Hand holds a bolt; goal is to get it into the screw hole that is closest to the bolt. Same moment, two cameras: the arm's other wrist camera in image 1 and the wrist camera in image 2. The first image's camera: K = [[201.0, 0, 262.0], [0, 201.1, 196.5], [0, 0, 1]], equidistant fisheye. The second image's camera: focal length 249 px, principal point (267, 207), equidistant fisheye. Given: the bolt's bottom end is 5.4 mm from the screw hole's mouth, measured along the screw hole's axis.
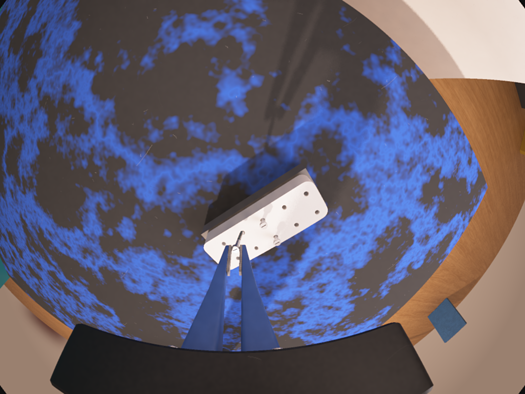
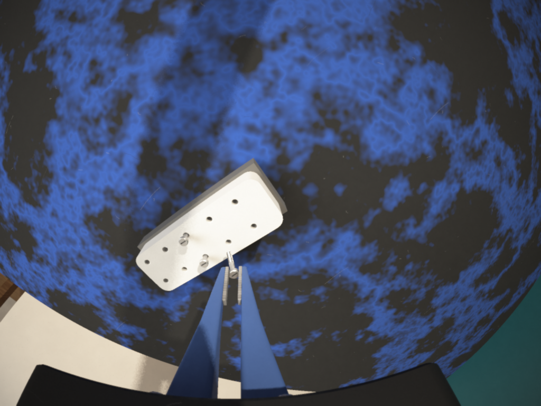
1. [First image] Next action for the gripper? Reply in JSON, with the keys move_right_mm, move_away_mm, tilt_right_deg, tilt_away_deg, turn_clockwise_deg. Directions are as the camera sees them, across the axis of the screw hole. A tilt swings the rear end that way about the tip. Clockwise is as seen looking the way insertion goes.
{"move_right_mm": 0.4, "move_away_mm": 4.0, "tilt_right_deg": 11, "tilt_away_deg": 0, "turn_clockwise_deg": 0}
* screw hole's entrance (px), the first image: (242, 232)
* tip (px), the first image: (242, 232)
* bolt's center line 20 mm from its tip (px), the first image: (235, 248)
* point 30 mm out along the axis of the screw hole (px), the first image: (241, 258)
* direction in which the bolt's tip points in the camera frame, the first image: [0.12, -0.39, 0.91]
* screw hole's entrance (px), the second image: (228, 242)
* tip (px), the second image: (228, 252)
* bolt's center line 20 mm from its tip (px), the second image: (233, 273)
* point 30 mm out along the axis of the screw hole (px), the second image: (225, 273)
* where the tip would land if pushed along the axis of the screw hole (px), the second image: (229, 247)
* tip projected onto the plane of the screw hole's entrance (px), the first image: (242, 228)
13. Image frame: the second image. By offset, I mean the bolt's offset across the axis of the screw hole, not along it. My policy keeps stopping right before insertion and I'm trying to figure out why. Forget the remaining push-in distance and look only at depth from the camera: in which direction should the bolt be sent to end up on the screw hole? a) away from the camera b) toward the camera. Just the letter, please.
b
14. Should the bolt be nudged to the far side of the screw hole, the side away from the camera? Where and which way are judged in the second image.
No
